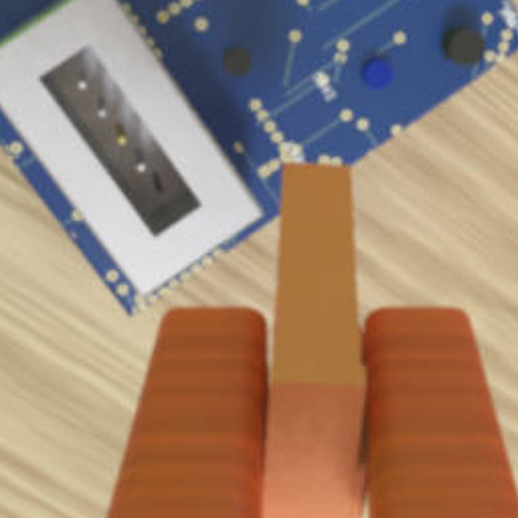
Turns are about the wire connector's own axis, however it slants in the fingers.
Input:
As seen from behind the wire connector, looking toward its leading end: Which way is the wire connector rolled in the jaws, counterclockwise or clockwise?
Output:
clockwise
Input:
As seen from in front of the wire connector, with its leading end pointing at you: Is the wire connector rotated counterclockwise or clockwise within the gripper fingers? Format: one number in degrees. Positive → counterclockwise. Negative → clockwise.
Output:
4
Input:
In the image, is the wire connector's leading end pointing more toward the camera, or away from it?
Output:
away
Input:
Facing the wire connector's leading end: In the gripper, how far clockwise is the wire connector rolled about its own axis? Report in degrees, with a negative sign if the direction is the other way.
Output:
-4
